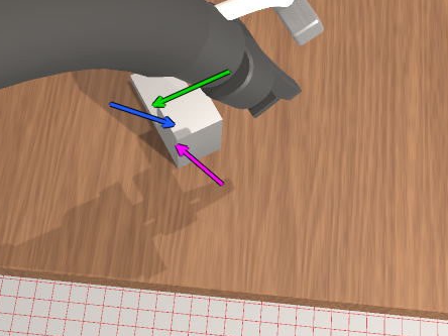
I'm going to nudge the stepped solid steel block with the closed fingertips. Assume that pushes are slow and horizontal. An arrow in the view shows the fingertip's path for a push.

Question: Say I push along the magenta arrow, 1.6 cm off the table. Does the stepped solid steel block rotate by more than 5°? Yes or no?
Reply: Yes
